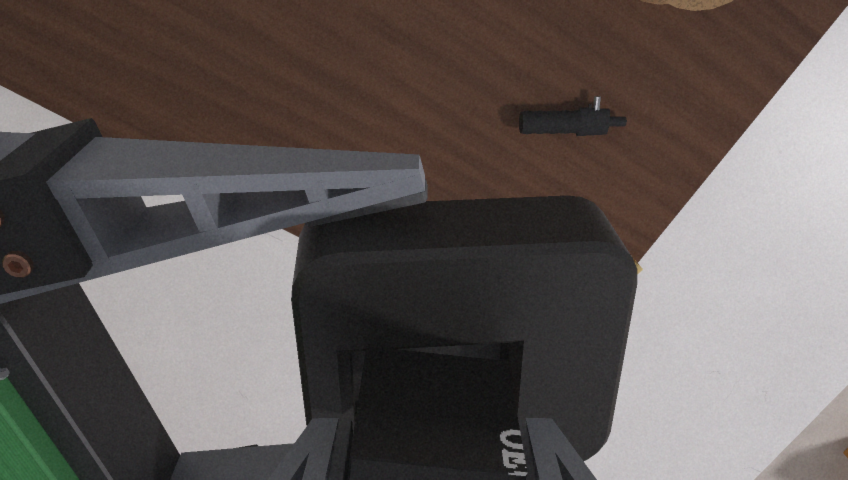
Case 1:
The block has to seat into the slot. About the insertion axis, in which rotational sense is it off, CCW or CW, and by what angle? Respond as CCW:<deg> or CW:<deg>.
CW:7.4

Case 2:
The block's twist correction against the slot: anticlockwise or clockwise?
The twist correction is anticlockwise.

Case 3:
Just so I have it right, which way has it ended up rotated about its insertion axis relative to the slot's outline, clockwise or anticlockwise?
Clockwise

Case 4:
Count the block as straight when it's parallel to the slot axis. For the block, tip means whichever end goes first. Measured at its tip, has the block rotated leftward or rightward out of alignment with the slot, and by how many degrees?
Rightward, 4.6°

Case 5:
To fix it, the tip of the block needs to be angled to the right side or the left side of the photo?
It needs to be angled to the left side.

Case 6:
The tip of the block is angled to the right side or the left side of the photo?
It is angled to the right side.

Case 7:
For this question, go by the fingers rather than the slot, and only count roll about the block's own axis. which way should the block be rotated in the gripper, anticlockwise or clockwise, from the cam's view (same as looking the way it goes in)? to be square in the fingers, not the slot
anticlockwise

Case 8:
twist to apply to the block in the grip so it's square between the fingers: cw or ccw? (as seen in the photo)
ccw

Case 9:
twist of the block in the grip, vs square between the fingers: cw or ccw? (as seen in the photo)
cw

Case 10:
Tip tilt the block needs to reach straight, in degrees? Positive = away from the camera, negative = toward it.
-5.7°

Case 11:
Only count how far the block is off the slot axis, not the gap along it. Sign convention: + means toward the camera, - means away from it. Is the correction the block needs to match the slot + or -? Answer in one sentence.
The correction is -.
